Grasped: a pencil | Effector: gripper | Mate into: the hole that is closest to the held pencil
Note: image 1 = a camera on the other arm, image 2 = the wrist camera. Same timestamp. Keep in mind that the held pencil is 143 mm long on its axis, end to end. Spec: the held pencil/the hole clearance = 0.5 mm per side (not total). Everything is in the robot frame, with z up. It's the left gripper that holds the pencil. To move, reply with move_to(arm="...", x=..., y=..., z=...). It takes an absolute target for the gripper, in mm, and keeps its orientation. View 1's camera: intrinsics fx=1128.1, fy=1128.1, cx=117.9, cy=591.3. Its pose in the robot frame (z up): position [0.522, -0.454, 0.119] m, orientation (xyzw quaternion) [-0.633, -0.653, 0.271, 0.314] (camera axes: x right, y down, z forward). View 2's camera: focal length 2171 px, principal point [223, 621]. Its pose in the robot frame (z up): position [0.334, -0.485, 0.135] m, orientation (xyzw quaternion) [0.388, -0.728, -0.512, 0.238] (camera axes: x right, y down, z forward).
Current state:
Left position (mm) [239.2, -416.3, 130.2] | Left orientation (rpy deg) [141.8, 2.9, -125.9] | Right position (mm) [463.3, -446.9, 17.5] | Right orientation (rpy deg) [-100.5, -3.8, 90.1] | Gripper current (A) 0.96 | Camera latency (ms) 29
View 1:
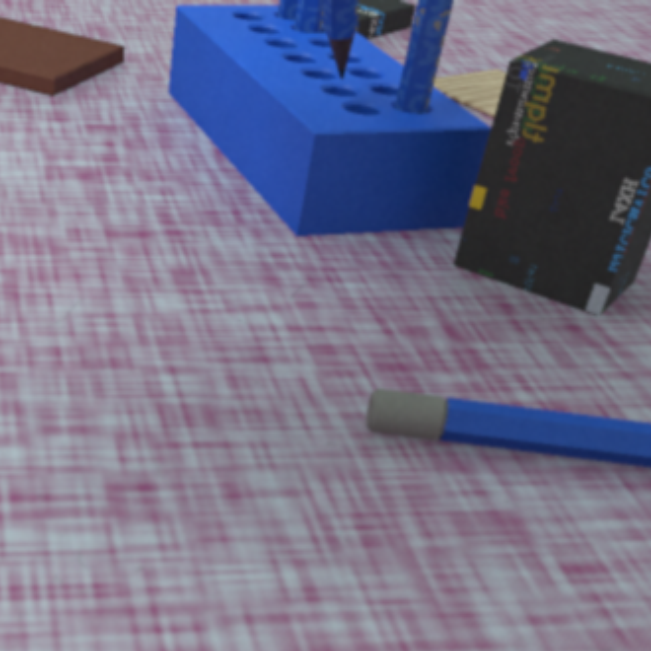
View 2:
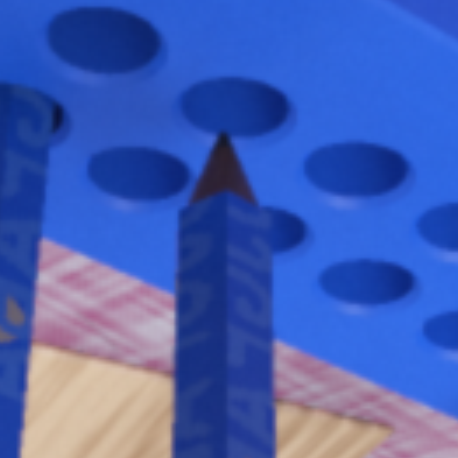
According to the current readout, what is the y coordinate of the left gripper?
-416.3
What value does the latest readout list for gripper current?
0.96 A
